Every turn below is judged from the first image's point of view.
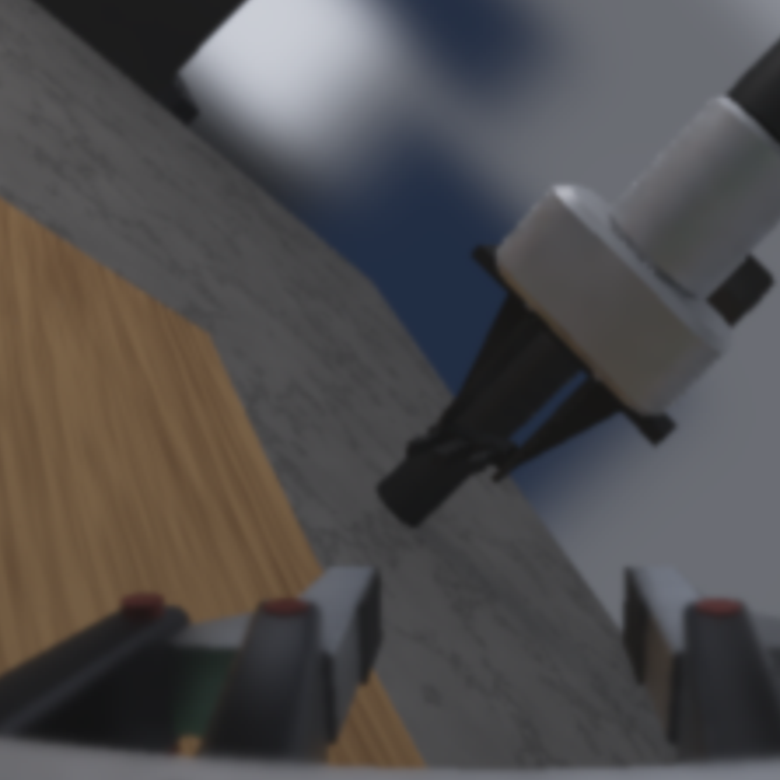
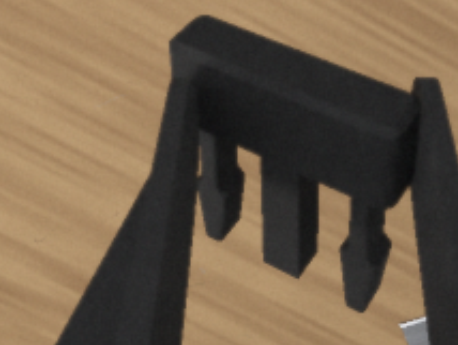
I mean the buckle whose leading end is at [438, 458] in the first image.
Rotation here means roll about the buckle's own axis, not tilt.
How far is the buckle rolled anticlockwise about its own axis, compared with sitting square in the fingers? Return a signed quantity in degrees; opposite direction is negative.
+31
